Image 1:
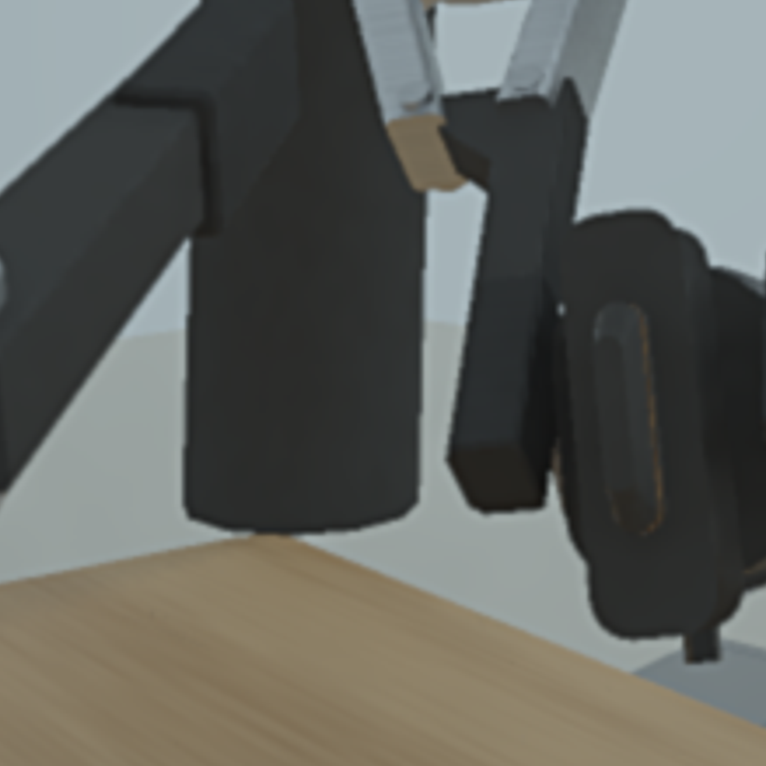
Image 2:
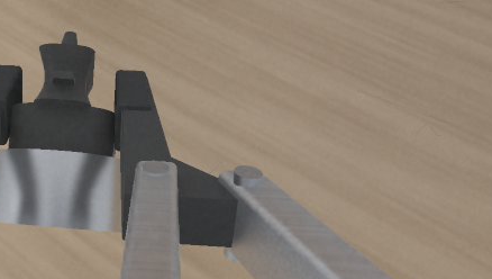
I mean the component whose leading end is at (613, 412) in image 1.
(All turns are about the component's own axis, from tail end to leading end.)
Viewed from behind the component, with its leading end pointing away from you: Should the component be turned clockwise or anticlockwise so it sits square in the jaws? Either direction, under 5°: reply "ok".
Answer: ok
